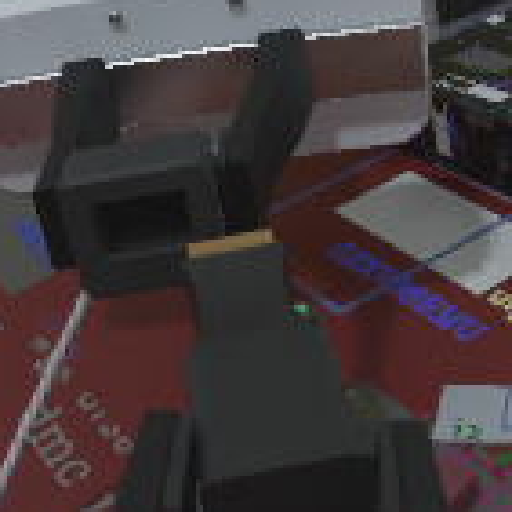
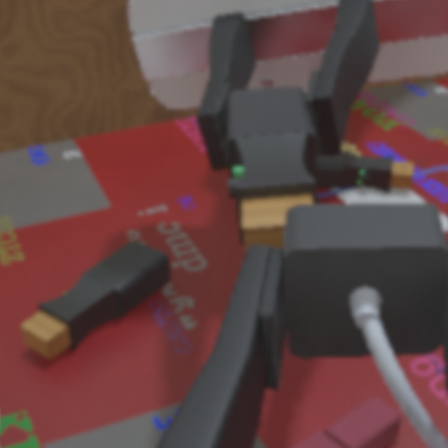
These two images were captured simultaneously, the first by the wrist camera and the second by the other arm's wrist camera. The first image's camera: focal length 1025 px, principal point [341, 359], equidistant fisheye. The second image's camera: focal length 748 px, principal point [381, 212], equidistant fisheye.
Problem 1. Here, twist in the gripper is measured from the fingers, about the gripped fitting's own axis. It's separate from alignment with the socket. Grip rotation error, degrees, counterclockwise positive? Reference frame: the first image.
+9°
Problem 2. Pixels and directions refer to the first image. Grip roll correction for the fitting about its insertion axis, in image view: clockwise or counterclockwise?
clockwise
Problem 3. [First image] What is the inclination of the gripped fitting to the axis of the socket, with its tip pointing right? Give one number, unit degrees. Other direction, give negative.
-5
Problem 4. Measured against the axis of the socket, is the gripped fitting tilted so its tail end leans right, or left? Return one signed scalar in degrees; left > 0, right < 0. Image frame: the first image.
-5
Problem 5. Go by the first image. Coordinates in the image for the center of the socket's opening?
[143, 226]
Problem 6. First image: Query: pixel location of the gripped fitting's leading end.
[232, 256]
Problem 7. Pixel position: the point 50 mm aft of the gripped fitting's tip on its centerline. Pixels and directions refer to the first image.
[269, 415]
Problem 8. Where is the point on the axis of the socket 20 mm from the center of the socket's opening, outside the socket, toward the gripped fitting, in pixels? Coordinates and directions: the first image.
[137, 275]
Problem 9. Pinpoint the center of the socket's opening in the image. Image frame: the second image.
[360, 250]
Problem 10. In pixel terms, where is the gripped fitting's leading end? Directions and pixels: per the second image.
[280, 241]
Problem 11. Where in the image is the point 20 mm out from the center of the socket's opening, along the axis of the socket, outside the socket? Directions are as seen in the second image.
[355, 198]
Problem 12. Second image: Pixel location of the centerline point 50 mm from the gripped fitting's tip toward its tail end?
[270, 142]
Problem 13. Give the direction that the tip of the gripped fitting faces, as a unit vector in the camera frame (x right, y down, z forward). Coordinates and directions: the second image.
[0.17, 0.52, -0.84]
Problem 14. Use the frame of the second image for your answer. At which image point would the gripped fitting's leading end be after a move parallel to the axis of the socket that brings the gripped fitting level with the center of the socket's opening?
[279, 269]
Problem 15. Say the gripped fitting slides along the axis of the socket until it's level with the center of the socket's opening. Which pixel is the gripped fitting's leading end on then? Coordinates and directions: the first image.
[231, 232]
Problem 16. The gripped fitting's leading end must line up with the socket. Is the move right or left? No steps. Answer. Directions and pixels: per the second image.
Right
